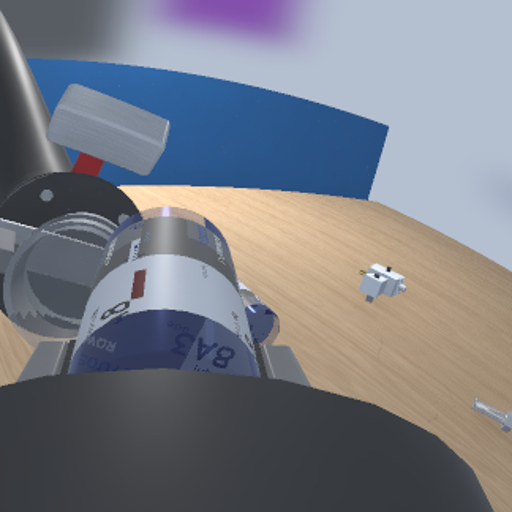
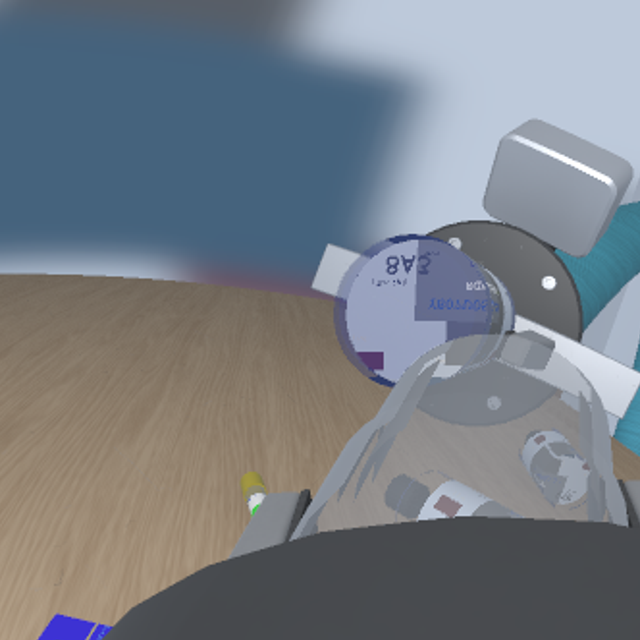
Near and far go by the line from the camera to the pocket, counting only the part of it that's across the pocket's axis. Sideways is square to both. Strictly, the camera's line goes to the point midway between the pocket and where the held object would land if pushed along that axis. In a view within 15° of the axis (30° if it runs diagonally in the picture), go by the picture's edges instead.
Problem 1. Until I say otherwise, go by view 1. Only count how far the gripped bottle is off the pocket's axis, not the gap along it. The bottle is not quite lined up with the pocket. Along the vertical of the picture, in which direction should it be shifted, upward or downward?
Downward
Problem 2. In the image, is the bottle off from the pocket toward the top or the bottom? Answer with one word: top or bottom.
top
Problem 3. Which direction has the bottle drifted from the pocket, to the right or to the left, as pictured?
It has drifted to the right.
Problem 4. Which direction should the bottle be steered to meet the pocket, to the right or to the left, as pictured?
It should be steered to the left.
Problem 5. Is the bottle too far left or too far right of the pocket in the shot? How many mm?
Right, 25 mm
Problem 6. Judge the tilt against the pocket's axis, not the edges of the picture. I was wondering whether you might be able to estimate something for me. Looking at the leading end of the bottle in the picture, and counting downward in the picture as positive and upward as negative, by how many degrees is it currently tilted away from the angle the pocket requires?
-17°
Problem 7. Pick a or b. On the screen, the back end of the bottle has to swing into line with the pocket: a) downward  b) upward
b
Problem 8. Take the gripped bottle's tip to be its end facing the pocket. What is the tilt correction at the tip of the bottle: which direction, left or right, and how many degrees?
Left, 8°
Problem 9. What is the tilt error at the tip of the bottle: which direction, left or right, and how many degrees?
Right, 8°
